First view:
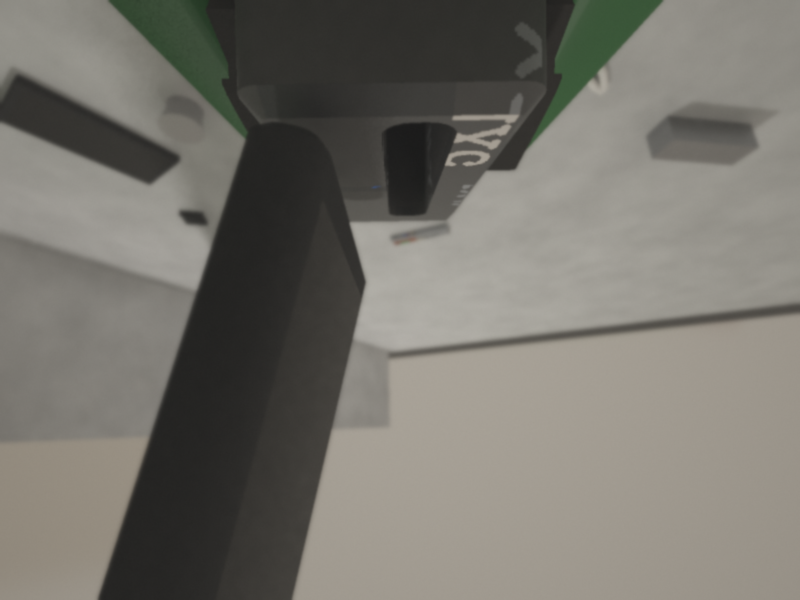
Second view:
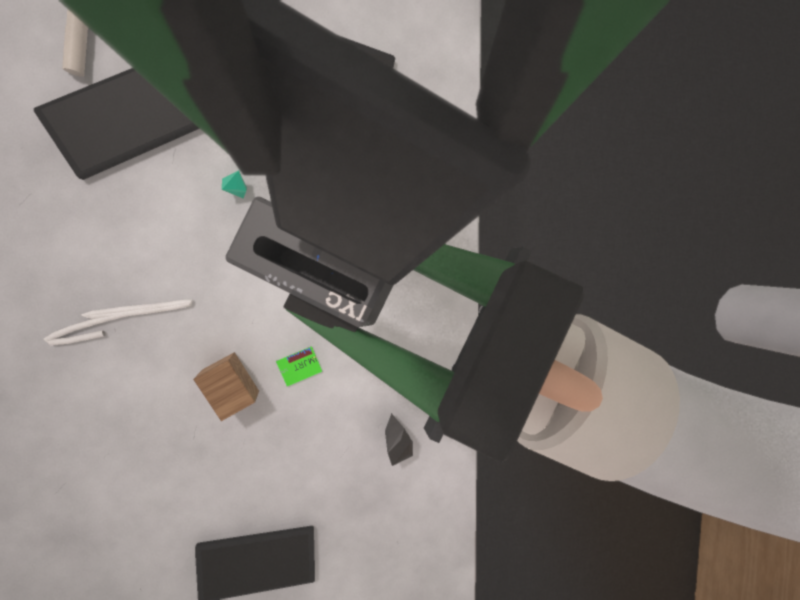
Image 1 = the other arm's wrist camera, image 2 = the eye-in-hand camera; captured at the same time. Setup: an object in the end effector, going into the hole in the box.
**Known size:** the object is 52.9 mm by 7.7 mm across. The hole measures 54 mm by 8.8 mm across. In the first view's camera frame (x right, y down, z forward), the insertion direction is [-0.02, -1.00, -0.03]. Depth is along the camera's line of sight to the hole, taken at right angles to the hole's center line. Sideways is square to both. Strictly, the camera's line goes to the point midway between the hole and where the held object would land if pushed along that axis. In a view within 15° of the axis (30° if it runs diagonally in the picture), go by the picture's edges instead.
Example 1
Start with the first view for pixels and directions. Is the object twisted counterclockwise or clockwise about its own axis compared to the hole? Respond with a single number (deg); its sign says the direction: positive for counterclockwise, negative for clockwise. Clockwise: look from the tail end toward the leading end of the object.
+1
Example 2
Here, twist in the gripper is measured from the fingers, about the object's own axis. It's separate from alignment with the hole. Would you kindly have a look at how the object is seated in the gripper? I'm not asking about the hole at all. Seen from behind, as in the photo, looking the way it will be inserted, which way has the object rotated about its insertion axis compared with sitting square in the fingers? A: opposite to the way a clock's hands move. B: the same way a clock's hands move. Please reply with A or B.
B
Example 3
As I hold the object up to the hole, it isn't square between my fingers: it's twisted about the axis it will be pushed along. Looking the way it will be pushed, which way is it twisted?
Clockwise
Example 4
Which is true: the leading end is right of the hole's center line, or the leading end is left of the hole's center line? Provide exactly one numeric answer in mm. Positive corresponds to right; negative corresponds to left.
-12.9
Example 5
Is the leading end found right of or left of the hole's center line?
left
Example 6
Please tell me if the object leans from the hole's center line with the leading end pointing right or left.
right
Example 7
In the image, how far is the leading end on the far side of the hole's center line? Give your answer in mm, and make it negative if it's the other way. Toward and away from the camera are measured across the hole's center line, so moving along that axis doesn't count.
-9.6
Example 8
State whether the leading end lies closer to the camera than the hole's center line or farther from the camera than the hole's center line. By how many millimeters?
9.6 mm closer
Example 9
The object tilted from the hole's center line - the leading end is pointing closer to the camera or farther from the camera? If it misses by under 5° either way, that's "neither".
farther
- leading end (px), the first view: [332, 231]
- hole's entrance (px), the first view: [411, 187]
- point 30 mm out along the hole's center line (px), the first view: [414, 356]
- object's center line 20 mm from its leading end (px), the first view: [298, 363]
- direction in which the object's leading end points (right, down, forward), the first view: [0.20, -0.96, 0.20]
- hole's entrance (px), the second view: [310, 269]
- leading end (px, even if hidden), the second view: [339, 249]
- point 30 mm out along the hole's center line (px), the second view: [284, 259]
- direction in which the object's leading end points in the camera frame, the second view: [-0.23, 0.14, 0.96]
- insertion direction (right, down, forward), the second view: [0.07, 0.04, 1.00]
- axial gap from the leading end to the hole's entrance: 9.0 mm
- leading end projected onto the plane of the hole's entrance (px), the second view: [344, 253]
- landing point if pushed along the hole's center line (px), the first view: [331, 171]
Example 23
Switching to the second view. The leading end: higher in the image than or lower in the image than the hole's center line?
higher
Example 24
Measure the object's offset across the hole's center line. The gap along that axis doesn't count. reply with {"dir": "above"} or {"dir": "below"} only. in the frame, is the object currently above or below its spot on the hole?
{"dir": "above"}
